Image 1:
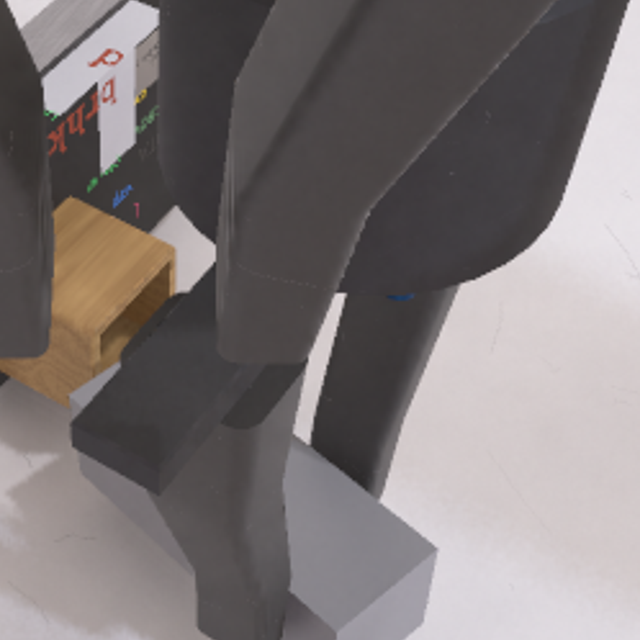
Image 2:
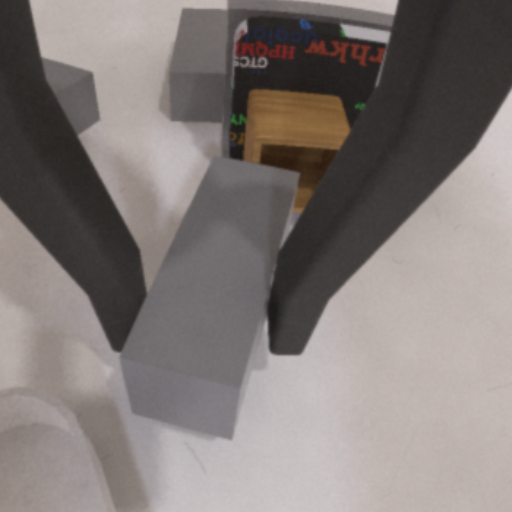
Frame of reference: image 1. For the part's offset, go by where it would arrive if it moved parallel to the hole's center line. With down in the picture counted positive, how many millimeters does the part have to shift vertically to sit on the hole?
-15 mm
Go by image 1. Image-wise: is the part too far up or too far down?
Too far down
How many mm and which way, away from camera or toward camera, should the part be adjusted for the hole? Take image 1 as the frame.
6 mm away from the camera.
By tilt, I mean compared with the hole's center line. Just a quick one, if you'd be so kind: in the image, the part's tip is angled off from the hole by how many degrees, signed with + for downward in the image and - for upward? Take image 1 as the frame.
-10°
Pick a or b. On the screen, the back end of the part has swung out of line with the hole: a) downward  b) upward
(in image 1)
a
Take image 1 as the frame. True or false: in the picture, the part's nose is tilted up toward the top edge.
True
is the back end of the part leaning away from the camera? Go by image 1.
no
